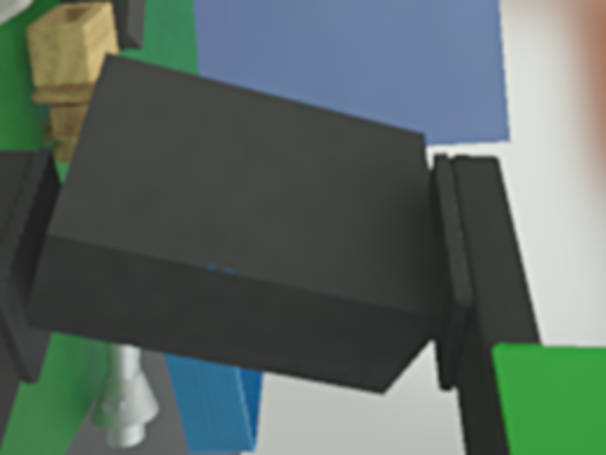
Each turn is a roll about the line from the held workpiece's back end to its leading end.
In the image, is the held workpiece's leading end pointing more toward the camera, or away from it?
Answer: Away
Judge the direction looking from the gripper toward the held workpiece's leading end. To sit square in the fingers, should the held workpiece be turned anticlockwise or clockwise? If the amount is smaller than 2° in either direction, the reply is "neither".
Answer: Anticlockwise
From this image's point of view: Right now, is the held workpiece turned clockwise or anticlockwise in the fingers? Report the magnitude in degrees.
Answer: Clockwise, 19.9°
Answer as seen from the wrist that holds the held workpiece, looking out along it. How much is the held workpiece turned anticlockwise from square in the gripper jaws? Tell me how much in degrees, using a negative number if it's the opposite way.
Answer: -19.9
